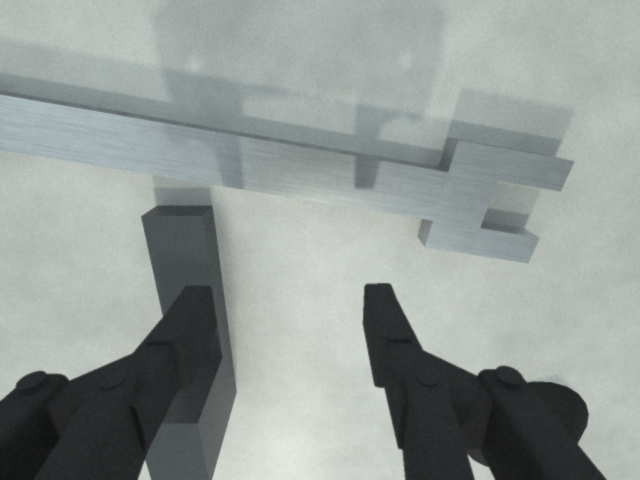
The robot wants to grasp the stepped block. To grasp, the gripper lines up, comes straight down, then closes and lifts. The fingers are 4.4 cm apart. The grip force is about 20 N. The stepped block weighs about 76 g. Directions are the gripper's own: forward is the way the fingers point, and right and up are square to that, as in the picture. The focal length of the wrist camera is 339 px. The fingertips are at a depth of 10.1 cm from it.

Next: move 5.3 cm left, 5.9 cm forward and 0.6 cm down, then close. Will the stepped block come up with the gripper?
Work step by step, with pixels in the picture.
Open fingertips: (138, 247) and (232, 246)
Their height above the table: 0.7 cm
Way in: clear.
The fingers overlap it by 0.8 cm from their tips.
Width at the pads: 2.5 cm
Once gripped, the pads press on it head-on.
Weight: about 76 g
Center of mass: (193, 362), 5.7 cm horizontally from the middle of where it's gripped
The pads can hold that.
Answer: Yes

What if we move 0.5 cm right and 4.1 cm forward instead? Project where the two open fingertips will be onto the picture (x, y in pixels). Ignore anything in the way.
(255, 250) and (363, 248)

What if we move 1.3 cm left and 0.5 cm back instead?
(164, 317) and (319, 315)

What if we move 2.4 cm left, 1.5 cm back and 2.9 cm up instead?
(70, 236) and (267, 233)

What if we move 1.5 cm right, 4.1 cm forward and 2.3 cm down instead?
(283, 298) and (384, 297)
